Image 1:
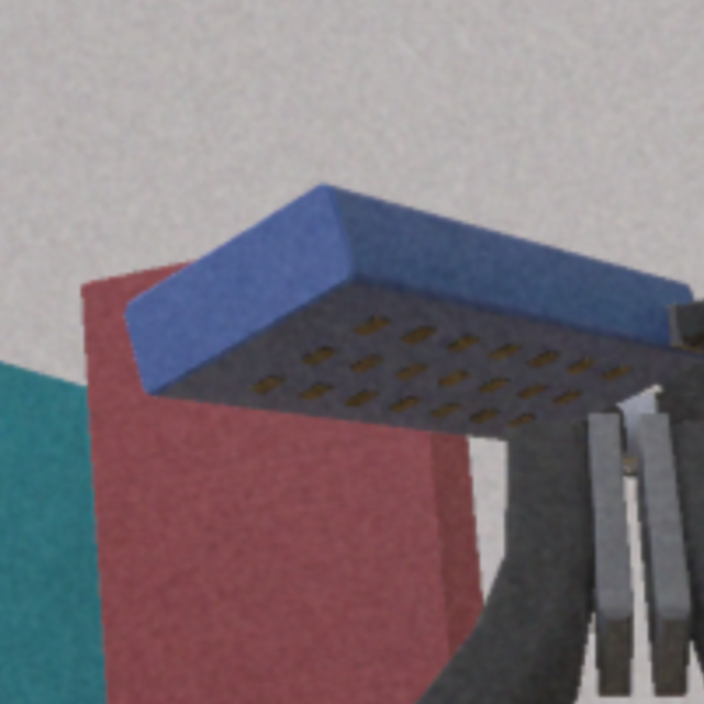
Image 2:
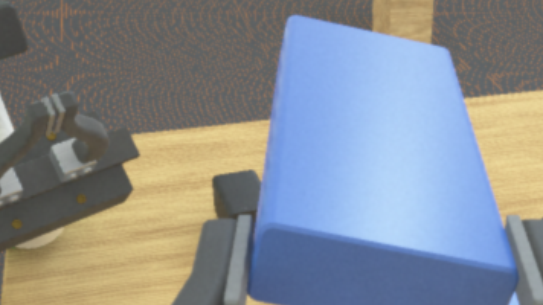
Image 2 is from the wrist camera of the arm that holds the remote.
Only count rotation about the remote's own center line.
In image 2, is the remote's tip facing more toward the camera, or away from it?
away
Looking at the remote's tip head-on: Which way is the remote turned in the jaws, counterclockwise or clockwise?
counterclockwise
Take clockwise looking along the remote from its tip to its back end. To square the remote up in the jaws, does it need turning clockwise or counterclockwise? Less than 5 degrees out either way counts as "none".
clockwise
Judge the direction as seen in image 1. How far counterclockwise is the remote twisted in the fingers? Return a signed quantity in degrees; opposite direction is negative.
12.7
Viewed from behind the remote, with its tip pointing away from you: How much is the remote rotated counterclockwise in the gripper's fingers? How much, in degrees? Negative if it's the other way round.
-12.7
